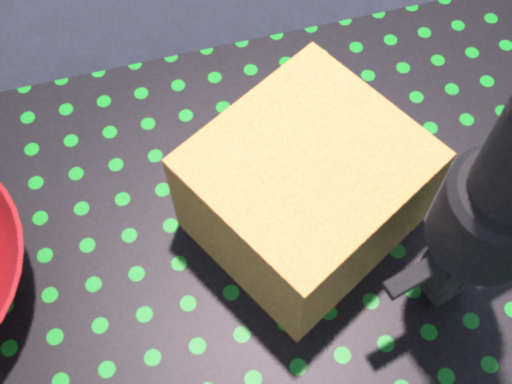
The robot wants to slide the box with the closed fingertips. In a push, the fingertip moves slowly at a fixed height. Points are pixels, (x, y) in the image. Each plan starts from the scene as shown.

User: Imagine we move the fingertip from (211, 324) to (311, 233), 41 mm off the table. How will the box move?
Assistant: It slides, and turns counterclockwise by about 20° (seen from above).

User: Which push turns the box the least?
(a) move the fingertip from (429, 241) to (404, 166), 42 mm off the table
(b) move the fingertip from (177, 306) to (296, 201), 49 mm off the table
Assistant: (b)
